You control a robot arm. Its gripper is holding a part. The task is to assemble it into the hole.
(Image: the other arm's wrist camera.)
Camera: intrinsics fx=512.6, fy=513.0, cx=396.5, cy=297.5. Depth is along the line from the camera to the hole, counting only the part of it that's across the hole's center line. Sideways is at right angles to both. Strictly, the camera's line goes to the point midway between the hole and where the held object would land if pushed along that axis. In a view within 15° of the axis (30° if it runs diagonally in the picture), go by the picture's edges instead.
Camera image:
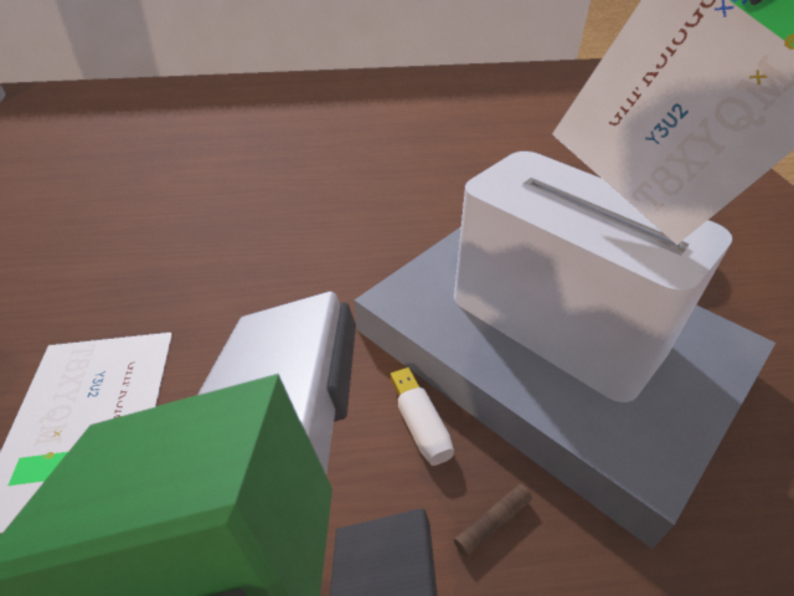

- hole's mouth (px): (599, 211)
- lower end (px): (612, 187)
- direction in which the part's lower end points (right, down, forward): [-0.25, 0.49, 0.84]
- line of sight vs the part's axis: 56 degrees
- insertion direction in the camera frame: [0.00, 0.72, 0.69]
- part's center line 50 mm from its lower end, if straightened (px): (668, 19)
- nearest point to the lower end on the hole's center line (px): (607, 185)
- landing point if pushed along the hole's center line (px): (604, 212)
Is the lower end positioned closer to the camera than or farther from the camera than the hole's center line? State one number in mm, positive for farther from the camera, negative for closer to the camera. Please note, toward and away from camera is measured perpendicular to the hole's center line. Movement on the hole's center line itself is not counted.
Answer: -0.4
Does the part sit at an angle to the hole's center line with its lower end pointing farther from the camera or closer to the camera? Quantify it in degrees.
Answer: farther, 8 degrees
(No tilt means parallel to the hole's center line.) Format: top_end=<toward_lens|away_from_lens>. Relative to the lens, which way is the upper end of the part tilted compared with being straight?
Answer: top_end=toward_lens
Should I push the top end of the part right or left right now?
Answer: Left
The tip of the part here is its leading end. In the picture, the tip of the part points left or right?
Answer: left
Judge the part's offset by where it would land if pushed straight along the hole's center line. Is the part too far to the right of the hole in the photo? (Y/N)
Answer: Y
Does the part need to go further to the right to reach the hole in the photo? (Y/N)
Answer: N
